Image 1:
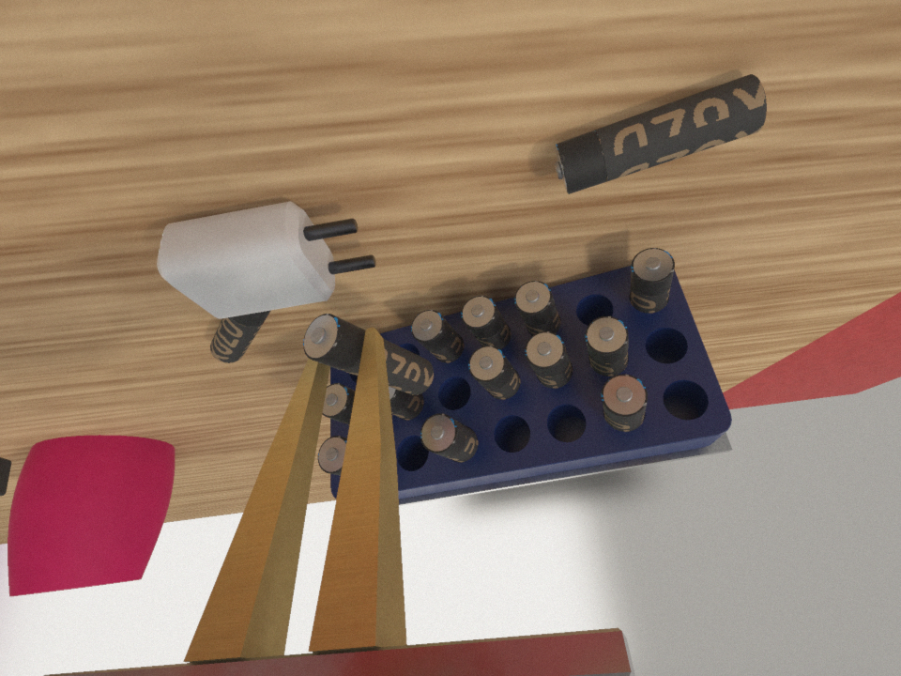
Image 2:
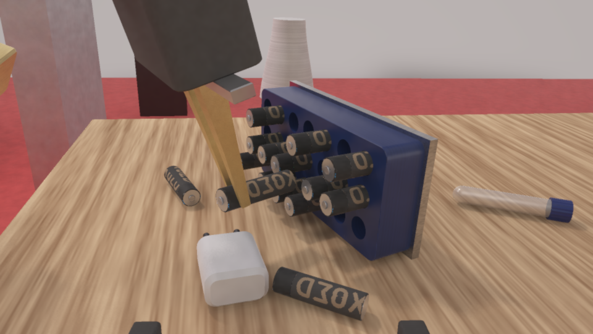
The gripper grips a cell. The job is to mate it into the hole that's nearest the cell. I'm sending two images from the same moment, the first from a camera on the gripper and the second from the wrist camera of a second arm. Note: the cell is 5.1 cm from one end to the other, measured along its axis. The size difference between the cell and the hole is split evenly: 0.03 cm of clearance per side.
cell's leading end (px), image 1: [418, 376]
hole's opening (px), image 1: [454, 393]
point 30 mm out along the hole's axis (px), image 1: [427, 373]
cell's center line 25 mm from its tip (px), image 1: [375, 359]
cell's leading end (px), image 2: [289, 180]
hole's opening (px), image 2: [323, 170]
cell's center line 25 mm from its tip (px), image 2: [257, 189]
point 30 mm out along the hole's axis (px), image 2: [284, 178]
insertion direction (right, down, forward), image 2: [0.87, -0.16, 0.47]
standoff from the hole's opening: 29 mm
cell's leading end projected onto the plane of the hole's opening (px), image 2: [326, 173]
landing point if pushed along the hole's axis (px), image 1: [444, 395]

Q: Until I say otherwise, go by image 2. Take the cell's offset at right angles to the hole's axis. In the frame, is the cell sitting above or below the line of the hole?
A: Below

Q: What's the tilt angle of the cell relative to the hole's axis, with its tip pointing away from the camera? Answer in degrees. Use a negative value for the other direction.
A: +10

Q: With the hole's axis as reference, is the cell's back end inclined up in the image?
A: no

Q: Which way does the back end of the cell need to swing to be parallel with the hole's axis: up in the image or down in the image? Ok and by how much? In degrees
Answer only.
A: 5° up

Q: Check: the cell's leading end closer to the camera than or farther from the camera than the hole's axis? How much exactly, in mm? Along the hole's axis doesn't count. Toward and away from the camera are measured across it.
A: 4 mm closer

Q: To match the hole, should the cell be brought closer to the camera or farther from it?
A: Farther

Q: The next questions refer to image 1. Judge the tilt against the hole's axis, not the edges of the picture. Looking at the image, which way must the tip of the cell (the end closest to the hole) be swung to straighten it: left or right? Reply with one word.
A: left
